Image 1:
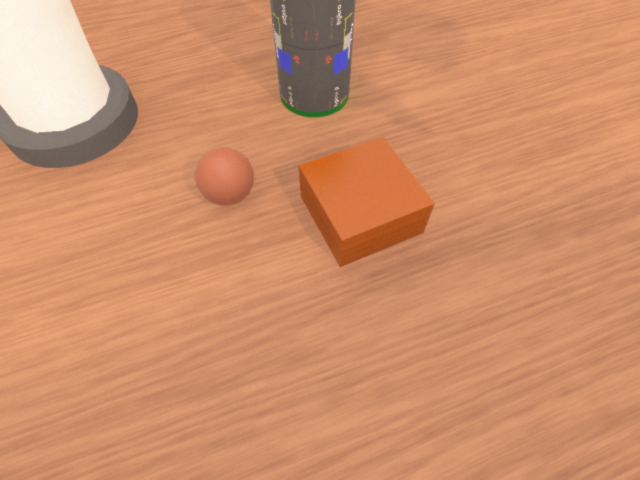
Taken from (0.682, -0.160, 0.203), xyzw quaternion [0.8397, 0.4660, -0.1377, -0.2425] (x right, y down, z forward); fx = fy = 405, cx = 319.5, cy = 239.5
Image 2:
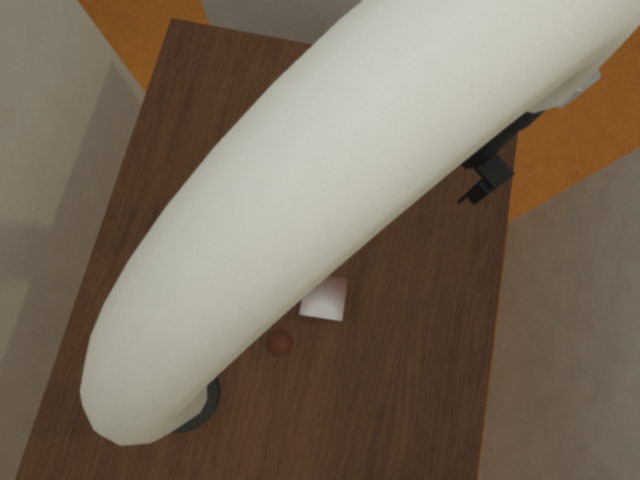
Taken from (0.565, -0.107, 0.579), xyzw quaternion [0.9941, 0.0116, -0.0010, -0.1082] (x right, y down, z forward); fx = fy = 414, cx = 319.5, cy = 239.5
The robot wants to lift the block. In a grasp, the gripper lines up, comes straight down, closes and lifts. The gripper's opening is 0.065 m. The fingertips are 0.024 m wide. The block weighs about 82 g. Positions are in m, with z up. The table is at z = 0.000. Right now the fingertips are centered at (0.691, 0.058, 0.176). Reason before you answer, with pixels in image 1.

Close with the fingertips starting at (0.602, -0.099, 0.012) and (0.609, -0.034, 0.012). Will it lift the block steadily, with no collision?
Open fingertips: (340, 273) and (441, 228)
Their height above the table: 0.012 m
Way in: clear.
The fingers overlap it by 0.017 m from their tips.
Width at the pads: 0.055 m
Once gripped, the pads press on it head-on.
Weight: about 82 g
Center of mass: (362, 199), 0.028 m horizontally from the middle of where it's gripped
The pads can hold that.
Answer: Yes
